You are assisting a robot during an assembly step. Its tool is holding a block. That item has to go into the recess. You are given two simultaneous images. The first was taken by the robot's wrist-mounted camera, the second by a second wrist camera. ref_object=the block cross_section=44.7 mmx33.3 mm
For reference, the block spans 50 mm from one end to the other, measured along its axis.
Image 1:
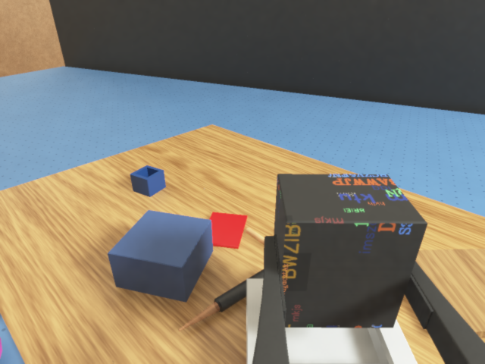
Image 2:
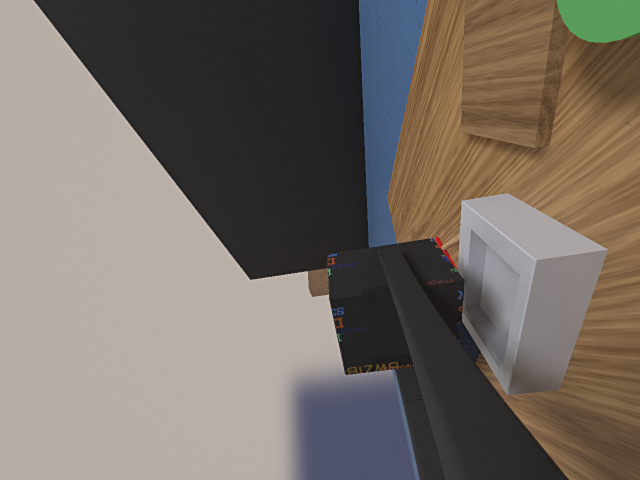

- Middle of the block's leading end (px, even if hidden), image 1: [326, 295]
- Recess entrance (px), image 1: [320, 321]
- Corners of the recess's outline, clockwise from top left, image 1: [264, 290], [361, 290], [389, 361], [269, 361]
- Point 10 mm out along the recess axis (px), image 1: [322, 306]
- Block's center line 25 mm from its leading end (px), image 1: [333, 250]
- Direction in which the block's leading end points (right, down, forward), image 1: [-0.01, 0.88, 0.48]
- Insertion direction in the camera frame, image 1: [0.00, 0.88, 0.48]
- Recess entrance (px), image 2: [483, 295]
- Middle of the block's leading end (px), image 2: [445, 297]
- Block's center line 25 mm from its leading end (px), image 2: [390, 305]
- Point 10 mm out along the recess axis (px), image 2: [460, 298]
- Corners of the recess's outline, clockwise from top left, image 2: [467, 228], [516, 275], [500, 367], [462, 308]
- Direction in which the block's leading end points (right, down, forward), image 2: [0.98, -0.16, -0.09]
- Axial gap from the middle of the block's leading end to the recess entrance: 16 mm
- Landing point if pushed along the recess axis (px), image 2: [482, 292]
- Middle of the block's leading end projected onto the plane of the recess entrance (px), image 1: [321, 320]
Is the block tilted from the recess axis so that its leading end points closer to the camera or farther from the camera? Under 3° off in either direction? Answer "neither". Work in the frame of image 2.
neither
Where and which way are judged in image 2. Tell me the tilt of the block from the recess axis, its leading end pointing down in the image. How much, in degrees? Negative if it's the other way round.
0
